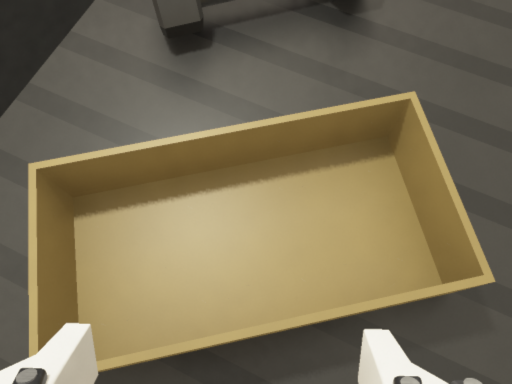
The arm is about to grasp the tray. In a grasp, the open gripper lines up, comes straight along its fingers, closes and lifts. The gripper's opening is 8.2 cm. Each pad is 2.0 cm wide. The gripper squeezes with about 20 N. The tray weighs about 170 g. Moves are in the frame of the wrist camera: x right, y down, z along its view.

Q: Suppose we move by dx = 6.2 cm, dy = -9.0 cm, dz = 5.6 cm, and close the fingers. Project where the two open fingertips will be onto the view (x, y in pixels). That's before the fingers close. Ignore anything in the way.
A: [282, 100] and [465, 102]

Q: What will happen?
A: The fingers miss it, and close on air.
